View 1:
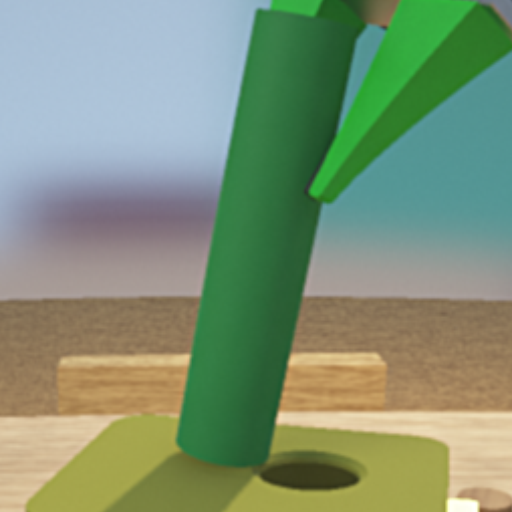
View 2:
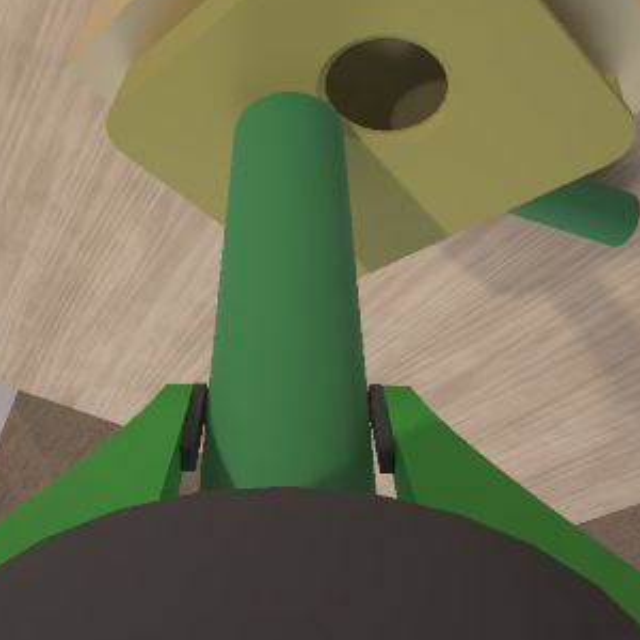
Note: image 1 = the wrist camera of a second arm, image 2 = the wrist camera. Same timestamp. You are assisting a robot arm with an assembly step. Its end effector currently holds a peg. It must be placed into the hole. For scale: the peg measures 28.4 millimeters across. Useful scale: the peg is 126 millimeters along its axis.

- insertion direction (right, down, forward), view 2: [0.14, -0.74, 0.66]
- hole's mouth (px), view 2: [385, 93]
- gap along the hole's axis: 2.6 mm
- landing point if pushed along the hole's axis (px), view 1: [222, 455]
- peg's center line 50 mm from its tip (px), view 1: [254, 285]
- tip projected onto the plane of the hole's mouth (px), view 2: [290, 132]
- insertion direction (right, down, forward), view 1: [-0.02, 0.93, 0.37]
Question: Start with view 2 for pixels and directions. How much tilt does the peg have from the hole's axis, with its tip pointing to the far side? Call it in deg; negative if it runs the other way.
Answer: +7
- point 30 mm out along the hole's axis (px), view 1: [313, 368]
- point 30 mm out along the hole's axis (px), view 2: [379, 182]
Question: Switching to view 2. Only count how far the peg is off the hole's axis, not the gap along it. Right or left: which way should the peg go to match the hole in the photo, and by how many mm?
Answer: Right, 22.4 mm
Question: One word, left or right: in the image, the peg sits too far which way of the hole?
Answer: left
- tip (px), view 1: [222, 447]
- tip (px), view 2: [288, 138]
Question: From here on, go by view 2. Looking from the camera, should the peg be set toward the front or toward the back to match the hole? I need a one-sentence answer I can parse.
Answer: It should be set toward the front.
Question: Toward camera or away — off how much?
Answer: 16.2 mm away from the camera.
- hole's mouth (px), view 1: [309, 469]
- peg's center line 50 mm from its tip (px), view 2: [288, 280]
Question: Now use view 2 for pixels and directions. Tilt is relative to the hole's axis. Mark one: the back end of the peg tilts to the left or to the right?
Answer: right
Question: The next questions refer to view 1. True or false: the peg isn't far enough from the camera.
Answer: False
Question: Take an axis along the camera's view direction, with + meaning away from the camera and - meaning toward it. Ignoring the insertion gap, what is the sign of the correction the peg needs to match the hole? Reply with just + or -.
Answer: -
